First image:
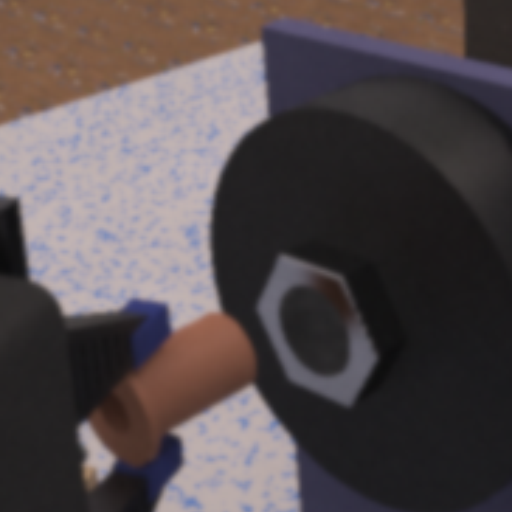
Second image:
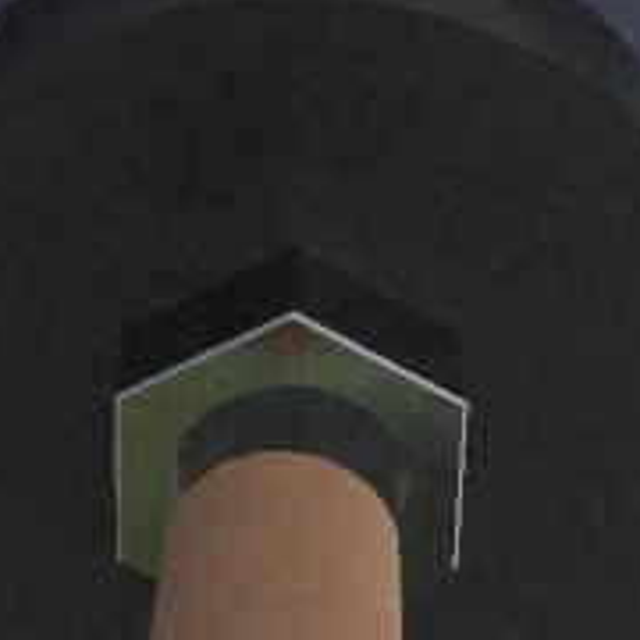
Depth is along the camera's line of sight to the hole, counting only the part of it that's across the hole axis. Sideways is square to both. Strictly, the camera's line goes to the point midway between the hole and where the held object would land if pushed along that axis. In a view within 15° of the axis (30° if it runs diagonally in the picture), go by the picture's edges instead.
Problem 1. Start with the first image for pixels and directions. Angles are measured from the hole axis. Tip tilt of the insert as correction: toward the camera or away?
As correction, the tip should be tilted 2° away from the camera.
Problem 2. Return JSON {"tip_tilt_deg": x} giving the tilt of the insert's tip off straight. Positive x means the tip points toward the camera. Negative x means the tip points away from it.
{"tip_tilt_deg": 2}
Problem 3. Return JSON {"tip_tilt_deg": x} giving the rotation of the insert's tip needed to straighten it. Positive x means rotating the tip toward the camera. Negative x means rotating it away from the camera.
{"tip_tilt_deg": -2}
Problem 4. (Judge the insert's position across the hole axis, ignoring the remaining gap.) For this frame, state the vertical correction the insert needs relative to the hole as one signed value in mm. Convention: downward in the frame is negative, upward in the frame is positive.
-5.4 mm
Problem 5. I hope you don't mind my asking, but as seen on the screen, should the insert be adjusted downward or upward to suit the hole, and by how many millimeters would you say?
Downward, 5.4 mm
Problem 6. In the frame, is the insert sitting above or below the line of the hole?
Above
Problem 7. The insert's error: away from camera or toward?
Away from the camera.
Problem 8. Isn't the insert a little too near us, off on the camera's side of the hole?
No
